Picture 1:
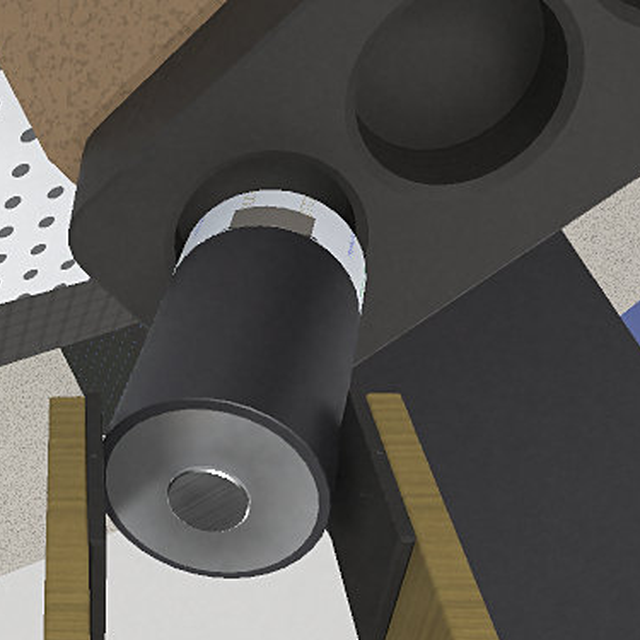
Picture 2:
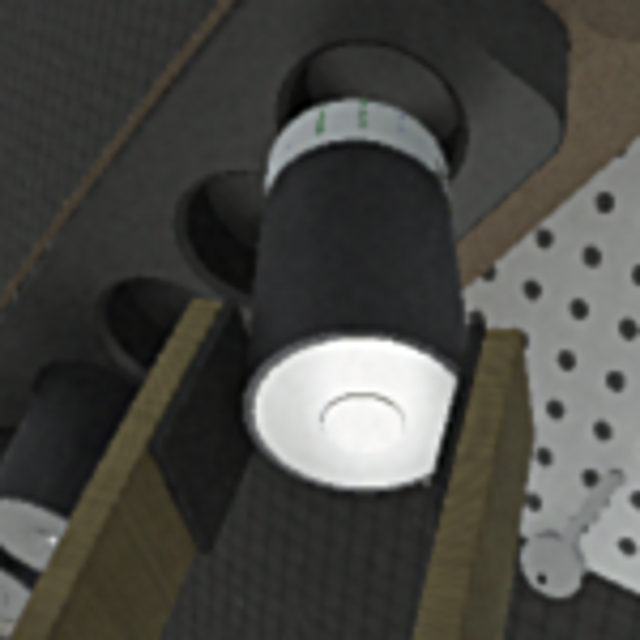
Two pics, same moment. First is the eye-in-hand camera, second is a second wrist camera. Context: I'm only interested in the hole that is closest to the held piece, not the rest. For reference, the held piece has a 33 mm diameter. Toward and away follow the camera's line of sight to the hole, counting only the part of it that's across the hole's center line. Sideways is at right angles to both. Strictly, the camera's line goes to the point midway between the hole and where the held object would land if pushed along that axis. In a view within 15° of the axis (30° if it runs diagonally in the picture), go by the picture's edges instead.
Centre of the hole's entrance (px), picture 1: [264, 247]
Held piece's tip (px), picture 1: [271, 275]
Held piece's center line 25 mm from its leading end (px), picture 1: [249, 352]
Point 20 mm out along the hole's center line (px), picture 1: [270, 303]
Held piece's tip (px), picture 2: [357, 177]
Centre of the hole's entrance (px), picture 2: [370, 128]
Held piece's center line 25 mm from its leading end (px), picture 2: [358, 260]
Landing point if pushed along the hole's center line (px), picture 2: [371, 137]
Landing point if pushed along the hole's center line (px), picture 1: [267, 238]
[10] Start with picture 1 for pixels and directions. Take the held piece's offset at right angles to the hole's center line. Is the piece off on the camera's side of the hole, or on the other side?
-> the camera's side
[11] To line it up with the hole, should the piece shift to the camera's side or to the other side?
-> the other side
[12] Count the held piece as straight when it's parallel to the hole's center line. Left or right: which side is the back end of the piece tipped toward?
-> Left
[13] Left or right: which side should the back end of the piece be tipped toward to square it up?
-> Right
